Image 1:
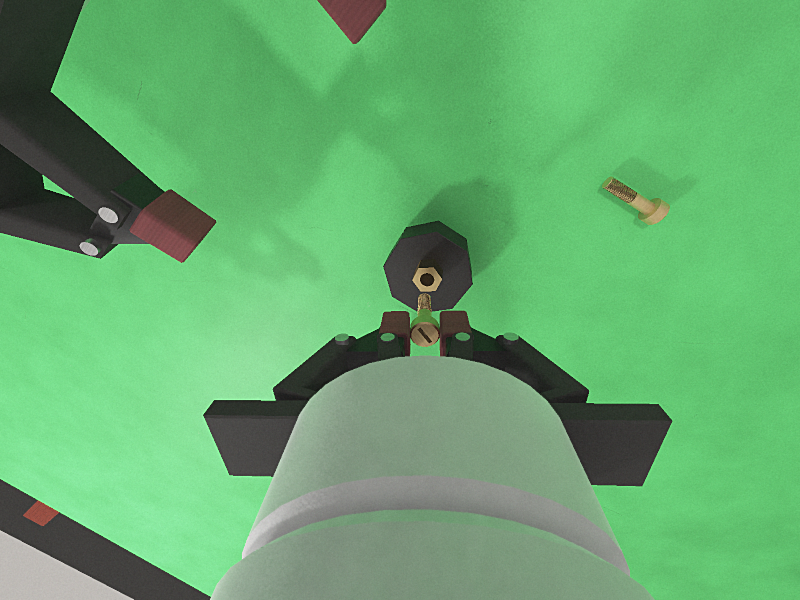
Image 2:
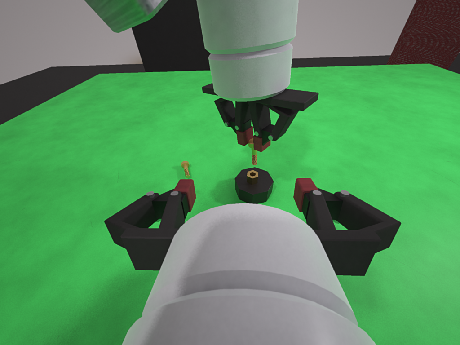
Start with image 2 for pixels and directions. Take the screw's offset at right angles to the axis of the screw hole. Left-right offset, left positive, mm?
-1.7 mm
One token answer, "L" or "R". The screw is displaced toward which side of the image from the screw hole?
R
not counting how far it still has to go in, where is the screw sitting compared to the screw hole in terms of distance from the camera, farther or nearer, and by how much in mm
farther, 2.3 mm
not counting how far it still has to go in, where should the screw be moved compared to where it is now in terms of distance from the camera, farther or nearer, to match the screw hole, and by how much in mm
nearer, 2.3 mm
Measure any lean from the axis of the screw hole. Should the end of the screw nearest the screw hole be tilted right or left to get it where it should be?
left
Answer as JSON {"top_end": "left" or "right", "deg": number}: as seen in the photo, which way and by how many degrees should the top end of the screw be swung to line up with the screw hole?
{"top_end": "right", "deg": 5}
